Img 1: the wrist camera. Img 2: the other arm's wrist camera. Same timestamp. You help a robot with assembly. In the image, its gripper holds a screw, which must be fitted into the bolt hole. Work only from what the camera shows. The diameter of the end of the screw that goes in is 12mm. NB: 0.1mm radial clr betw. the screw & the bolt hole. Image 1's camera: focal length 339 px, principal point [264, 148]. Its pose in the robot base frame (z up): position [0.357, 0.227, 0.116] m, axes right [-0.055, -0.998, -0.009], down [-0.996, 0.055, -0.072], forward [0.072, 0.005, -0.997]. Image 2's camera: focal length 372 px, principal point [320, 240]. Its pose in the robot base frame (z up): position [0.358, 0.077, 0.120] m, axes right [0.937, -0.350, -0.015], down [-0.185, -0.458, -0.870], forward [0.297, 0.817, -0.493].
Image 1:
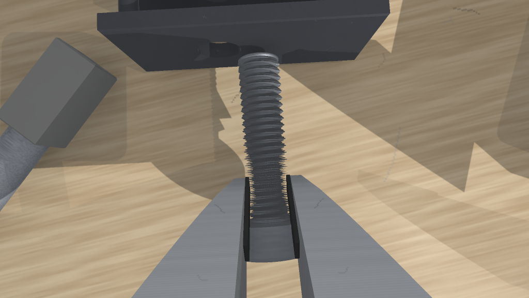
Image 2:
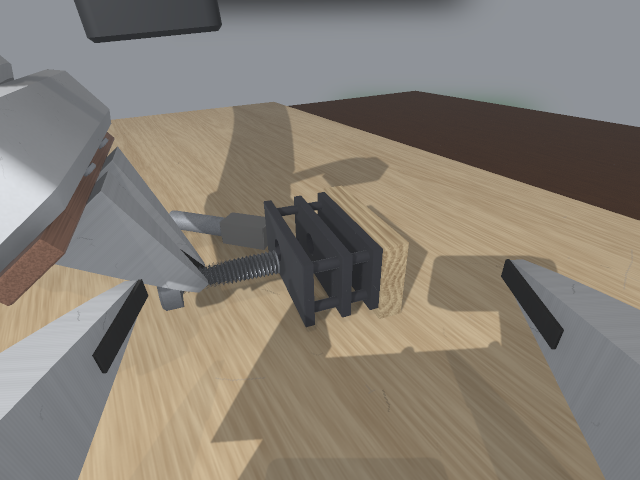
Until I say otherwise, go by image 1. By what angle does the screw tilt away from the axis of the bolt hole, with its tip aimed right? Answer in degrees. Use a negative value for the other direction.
-1

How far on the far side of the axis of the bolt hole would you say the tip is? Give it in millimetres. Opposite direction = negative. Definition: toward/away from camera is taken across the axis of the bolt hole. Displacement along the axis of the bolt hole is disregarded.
-1.0
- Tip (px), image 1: [258, 59]
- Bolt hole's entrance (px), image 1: [219, 50]
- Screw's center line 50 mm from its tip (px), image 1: [271, 238]
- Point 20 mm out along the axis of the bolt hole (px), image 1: [222, 119]
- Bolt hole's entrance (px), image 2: [278, 250]
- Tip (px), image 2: [276, 261]
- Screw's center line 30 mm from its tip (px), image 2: [214, 274]
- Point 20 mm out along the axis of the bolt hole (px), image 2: [239, 258]
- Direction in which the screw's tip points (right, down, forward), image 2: [0.93, -0.18, 0.32]
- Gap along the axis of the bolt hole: 3.4 mm
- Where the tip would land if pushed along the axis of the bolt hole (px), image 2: [283, 260]
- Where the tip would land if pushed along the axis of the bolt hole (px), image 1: [257, 47]

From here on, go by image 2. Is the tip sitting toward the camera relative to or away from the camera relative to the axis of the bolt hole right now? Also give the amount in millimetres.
Toward, 9.3 mm

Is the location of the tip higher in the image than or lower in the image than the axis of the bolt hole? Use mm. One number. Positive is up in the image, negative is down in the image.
-5.6
